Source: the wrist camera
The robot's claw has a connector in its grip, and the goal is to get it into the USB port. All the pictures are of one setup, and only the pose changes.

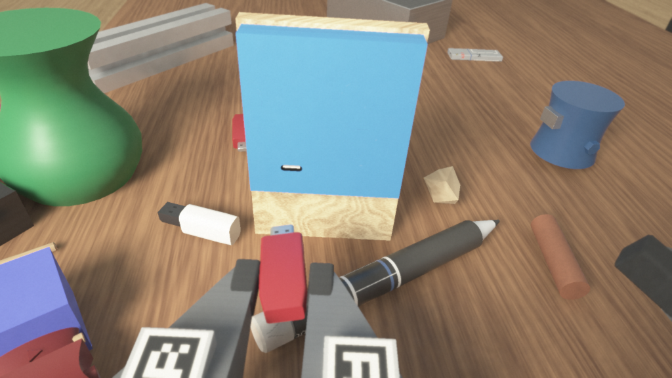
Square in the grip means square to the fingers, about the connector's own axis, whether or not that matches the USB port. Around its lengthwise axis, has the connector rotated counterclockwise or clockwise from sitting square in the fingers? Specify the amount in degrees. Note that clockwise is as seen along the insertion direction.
7° counterclockwise
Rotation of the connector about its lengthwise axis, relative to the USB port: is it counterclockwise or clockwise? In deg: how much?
7° counterclockwise
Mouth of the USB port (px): (291, 168)
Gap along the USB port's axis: 29 mm

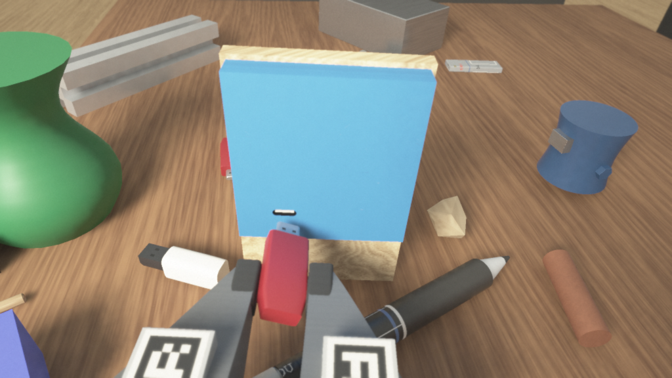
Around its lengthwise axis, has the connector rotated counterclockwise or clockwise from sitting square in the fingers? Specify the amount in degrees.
20° clockwise
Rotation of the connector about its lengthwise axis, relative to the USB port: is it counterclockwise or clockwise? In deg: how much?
20° clockwise
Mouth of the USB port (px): (284, 212)
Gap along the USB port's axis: 5 mm

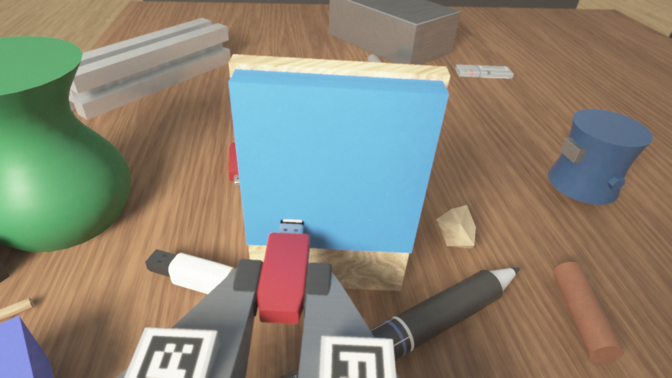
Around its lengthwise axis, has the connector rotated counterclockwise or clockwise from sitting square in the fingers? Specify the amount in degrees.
0°
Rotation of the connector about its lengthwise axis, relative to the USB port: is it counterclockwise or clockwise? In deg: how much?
0°
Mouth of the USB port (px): (292, 222)
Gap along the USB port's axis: 2 mm

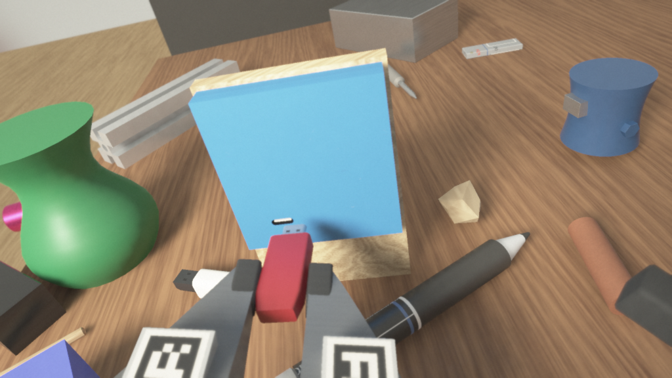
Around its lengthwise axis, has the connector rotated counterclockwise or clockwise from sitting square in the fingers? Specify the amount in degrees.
13° counterclockwise
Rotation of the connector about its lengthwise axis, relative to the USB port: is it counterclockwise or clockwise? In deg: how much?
0°
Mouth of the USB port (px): (282, 221)
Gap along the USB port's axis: 10 mm

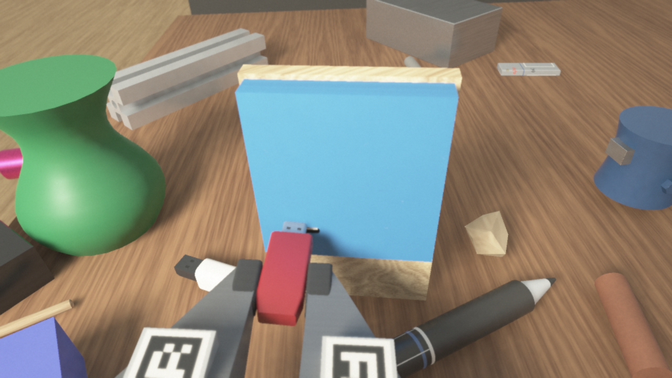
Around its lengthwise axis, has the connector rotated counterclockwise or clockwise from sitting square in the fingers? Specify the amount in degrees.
0°
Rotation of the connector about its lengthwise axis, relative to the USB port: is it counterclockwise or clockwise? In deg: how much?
5° clockwise
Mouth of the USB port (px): (307, 230)
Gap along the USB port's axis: 0 mm

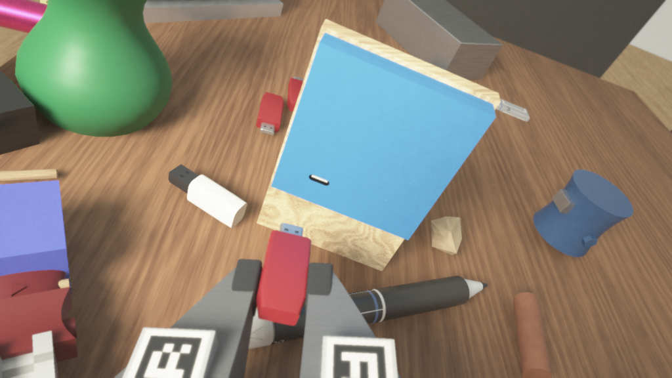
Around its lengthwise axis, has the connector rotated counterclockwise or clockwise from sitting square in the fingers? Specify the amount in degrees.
15° clockwise
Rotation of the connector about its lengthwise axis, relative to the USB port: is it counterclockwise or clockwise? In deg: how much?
2° counterclockwise
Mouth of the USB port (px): (319, 180)
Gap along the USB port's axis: 26 mm

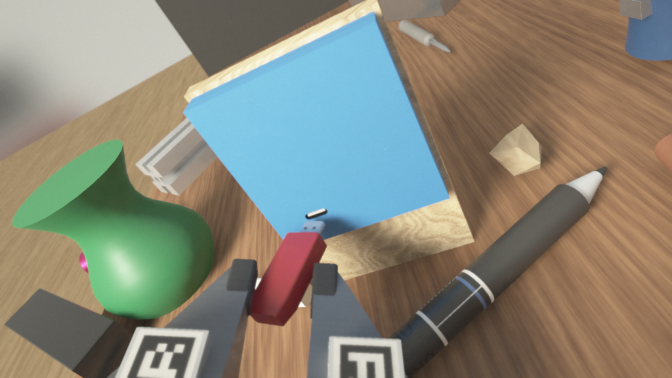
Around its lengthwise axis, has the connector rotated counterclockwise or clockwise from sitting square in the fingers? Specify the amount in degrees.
30° counterclockwise
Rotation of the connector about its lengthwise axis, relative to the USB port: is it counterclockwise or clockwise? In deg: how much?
1° clockwise
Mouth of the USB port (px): (316, 214)
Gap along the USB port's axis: 5 mm

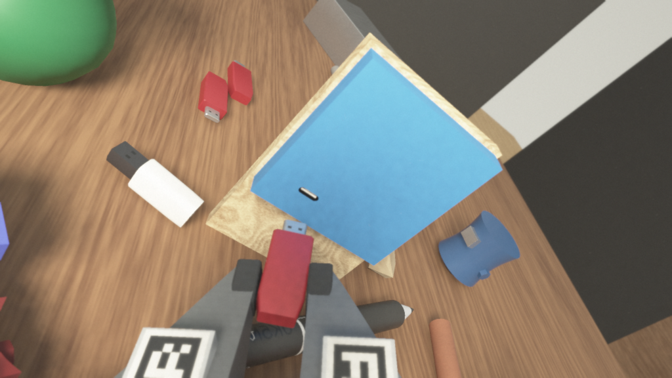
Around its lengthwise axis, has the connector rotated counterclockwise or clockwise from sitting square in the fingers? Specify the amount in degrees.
10° clockwise
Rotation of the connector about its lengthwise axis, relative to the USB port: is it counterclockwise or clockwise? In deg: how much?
27° counterclockwise
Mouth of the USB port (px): (308, 194)
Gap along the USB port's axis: 12 mm
